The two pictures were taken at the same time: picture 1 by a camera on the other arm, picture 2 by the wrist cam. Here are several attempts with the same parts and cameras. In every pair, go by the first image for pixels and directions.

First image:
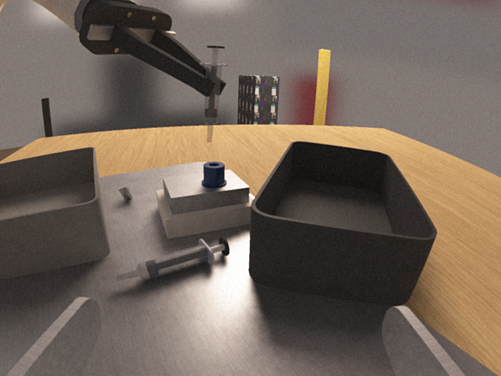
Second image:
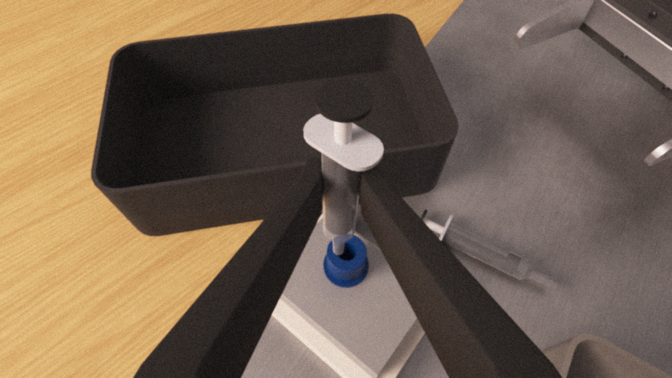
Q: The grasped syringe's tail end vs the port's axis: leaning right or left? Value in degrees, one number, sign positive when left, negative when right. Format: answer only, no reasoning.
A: -2.9
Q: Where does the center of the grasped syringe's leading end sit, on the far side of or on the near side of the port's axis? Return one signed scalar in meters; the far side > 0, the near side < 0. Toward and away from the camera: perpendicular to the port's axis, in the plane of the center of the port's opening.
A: 0.0076
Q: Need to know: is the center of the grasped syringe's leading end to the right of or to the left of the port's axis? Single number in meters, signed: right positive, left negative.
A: -0.0039
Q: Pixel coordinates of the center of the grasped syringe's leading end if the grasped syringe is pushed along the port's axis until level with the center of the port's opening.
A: (209, 162)

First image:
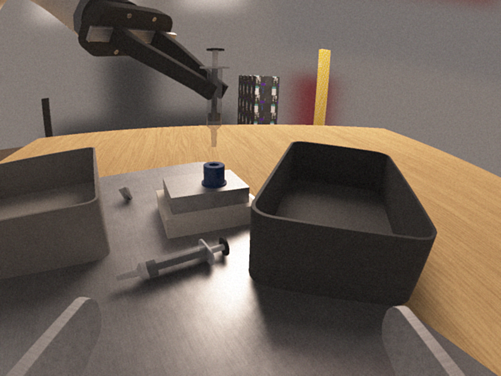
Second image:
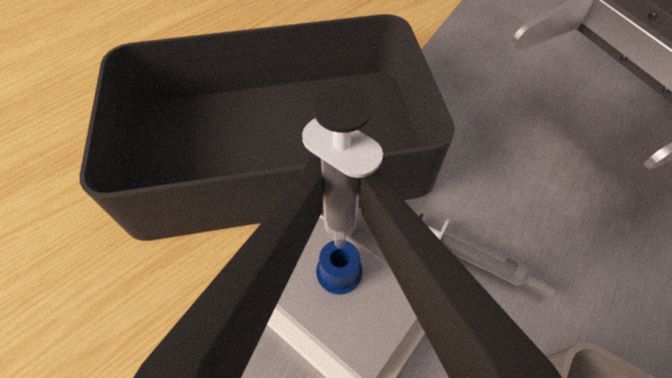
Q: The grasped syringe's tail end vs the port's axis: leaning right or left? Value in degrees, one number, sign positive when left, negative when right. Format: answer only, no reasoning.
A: 0.0
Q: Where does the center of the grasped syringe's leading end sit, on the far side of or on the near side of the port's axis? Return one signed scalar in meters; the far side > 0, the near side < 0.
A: 0.0000
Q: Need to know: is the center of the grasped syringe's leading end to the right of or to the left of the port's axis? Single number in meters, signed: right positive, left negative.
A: 0.0000
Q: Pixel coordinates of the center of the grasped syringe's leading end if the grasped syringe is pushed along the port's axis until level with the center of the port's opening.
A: (213, 164)
